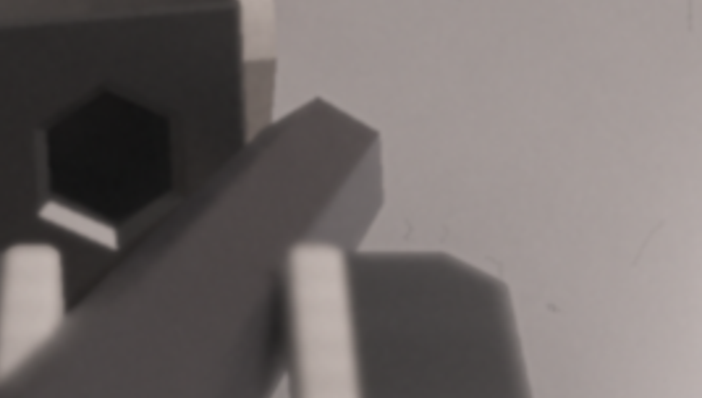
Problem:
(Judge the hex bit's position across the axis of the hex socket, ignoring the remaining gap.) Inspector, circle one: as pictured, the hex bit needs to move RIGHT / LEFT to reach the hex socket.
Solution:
Left
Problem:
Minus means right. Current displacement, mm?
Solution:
-13.8 mm
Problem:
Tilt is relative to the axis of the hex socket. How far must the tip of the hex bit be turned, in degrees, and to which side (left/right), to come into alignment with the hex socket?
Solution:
28 degrees, left
